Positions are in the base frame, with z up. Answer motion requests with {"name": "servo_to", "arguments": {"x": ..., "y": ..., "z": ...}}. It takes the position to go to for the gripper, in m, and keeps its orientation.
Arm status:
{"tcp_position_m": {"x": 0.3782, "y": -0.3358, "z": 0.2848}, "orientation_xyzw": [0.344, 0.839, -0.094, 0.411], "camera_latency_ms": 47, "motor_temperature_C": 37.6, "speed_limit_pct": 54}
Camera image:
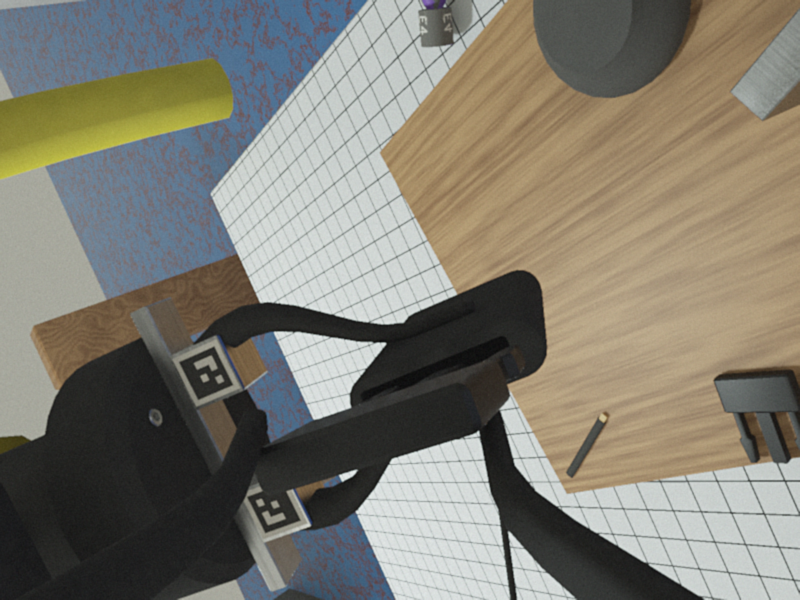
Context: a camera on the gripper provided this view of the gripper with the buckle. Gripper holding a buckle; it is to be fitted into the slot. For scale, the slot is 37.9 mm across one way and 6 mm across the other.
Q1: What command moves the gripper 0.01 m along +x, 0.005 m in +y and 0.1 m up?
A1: {"name": "servo_to", "arguments": {"x": 0.3882, "y": -0.3308, "z": 0.3848}}
